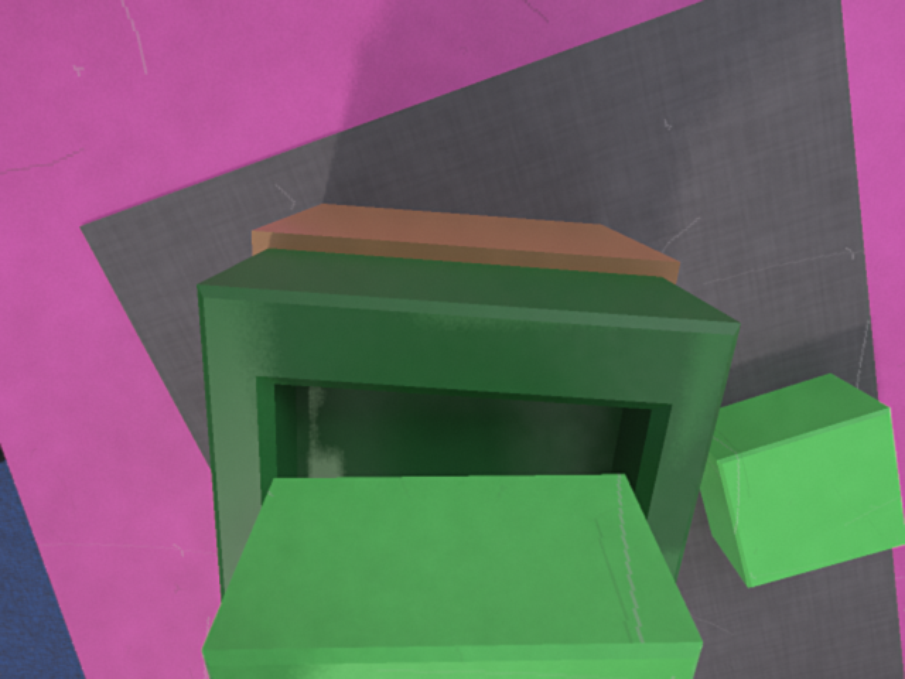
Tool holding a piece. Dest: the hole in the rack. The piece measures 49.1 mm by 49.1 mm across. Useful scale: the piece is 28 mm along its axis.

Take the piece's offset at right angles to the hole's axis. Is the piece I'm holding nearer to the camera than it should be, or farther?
It's farther than it should be.
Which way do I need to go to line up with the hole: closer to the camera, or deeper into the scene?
Closer to the camera.
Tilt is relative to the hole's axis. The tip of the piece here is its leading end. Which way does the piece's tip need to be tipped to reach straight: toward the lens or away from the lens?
Away from the lens, by 6°.
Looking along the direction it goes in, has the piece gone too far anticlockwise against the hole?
Yes
